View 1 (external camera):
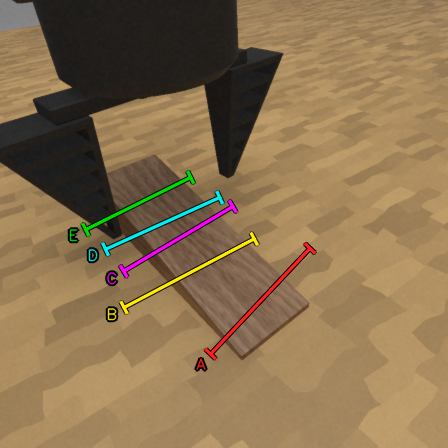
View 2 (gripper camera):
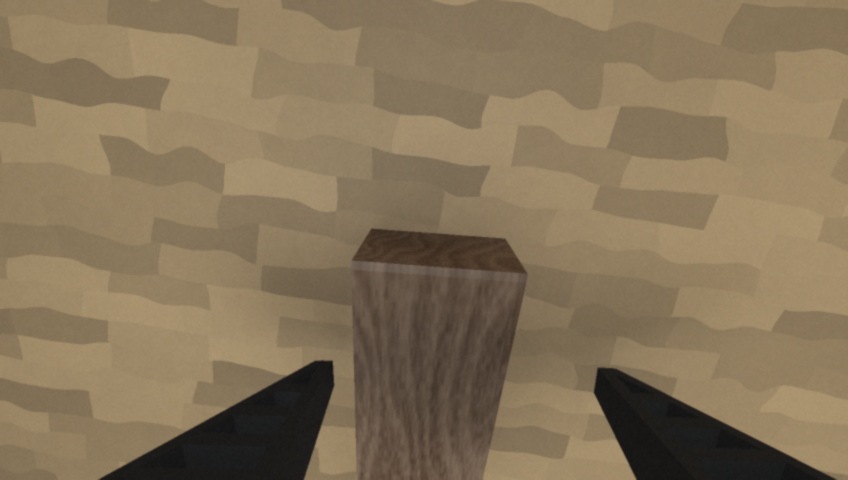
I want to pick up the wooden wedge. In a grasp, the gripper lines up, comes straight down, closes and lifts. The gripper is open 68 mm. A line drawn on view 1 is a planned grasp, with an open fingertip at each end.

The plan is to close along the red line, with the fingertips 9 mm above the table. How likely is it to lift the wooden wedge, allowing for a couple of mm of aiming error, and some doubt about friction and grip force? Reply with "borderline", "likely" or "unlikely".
unlikely
